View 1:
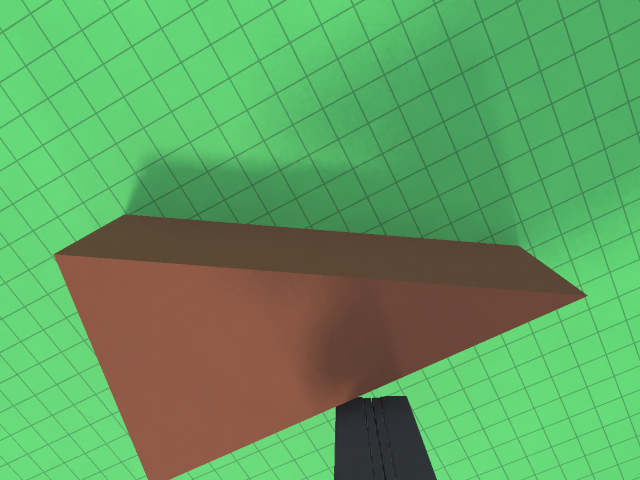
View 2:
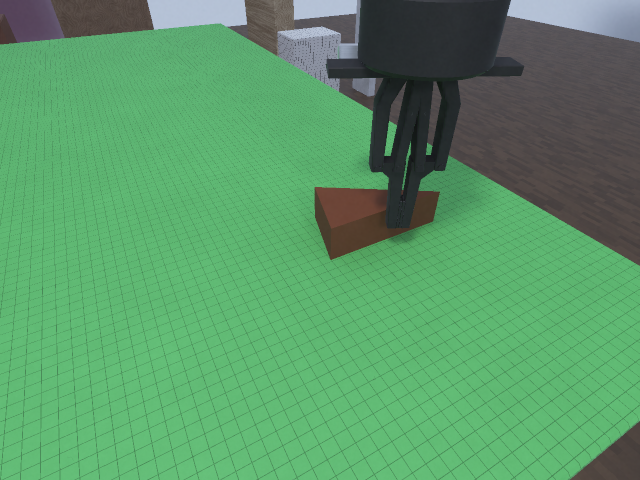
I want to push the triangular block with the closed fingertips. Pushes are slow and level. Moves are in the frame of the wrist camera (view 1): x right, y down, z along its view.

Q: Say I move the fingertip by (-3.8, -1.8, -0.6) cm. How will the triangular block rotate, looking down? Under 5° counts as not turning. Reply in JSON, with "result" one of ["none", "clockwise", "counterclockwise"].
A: {"result": "clockwise"}
